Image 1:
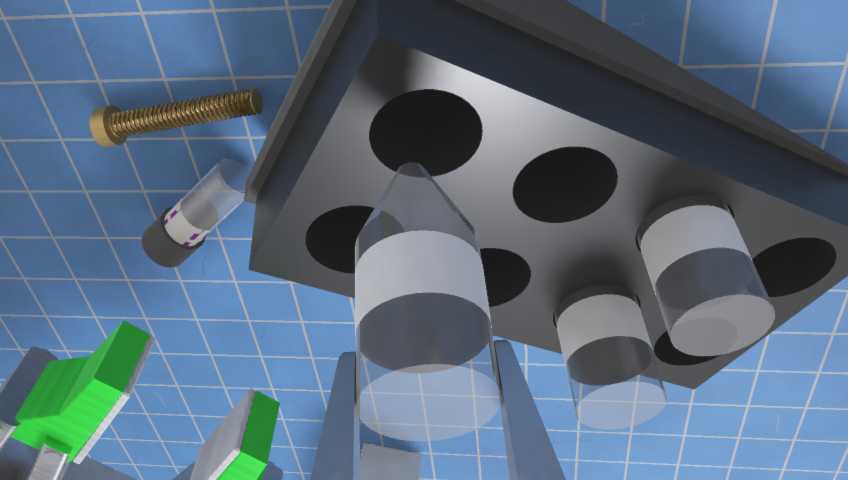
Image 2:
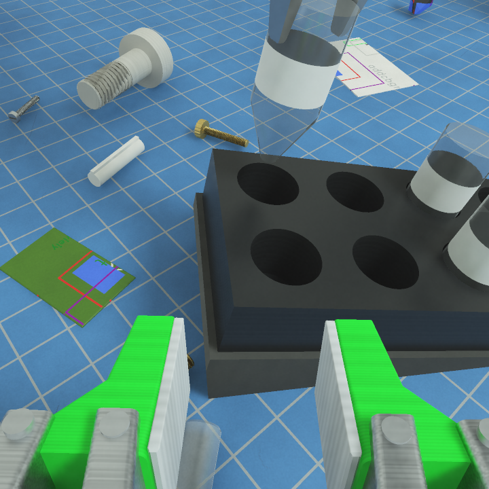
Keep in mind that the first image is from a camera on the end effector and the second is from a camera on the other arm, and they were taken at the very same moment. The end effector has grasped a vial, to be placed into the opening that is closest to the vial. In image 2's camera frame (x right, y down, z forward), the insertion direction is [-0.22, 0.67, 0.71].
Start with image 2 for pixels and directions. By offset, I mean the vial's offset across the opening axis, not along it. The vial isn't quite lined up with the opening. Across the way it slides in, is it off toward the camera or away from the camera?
toward
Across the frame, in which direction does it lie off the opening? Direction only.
left
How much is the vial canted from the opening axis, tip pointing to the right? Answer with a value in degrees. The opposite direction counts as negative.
0
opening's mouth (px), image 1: x=426, y=135
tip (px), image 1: x=411, y=172
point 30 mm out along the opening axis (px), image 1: x=435, y=232
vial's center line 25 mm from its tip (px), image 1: x=418, y=261
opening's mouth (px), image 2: x=268, y=182
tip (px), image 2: x=268, y=157
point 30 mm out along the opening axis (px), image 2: x=290, y=117
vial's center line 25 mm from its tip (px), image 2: x=287, y=98
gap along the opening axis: 12.9 mm
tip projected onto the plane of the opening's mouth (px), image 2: x=259, y=184
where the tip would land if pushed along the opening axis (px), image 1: x=408, y=133
